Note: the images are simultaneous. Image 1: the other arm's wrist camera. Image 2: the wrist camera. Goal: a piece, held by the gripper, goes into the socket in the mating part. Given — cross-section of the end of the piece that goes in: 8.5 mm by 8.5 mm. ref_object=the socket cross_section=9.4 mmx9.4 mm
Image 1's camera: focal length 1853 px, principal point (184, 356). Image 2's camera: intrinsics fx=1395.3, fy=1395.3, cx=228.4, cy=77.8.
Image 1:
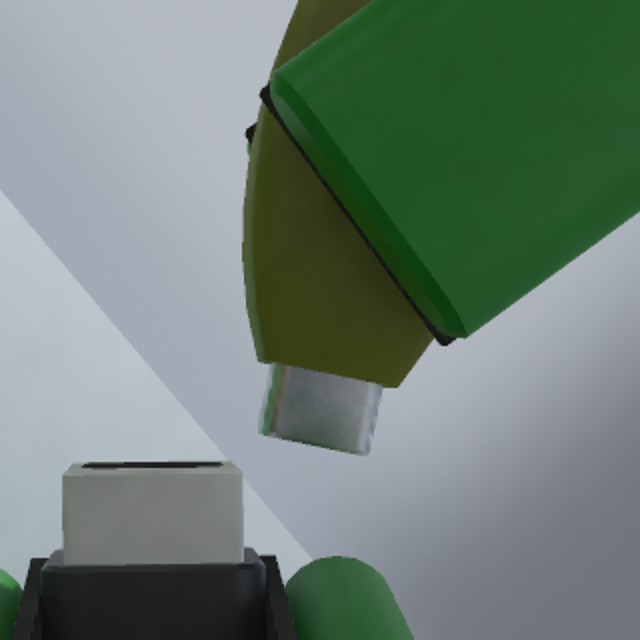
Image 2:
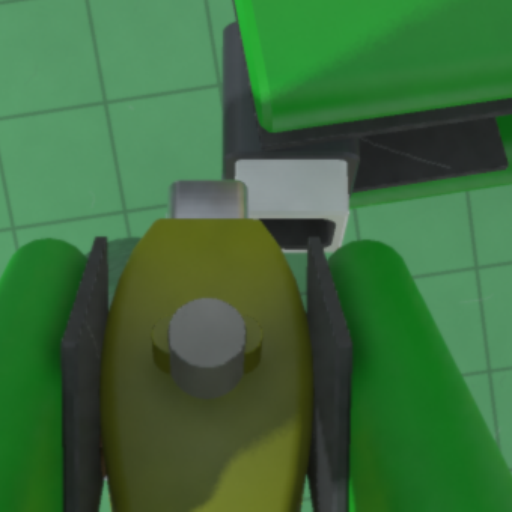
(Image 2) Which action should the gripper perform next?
Tilt the piece's back end 12° away from the camera, pivoting on its tip. Move the piece 9.1 mm right and 12.7 mm away from the camera. Then slide it straight in.
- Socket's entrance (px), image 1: (152, 464)
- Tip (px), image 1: (311, 444)
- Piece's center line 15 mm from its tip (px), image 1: (350, 256)
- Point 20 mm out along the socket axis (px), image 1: (149, 190)
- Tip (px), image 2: (207, 201)
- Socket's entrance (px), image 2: (290, 234)
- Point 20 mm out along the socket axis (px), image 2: (294, 407)
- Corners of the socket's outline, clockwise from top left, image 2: (250, 219), (334, 219), (327, 248), (248, 248)
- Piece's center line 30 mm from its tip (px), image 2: (206, 468)
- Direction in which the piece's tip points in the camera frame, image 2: [0.00, -0.77, 0.64]
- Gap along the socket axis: 1.0 mm
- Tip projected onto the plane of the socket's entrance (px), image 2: (208, 192)
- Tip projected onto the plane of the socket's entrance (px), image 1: (311, 457)

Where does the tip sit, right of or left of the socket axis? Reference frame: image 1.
Right
